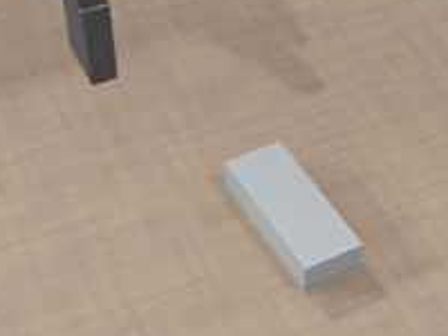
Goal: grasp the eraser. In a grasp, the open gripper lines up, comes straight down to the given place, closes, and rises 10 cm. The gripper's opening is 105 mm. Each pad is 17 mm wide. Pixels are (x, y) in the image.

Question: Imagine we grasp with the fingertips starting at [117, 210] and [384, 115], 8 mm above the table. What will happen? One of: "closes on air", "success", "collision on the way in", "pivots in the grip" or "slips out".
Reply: success
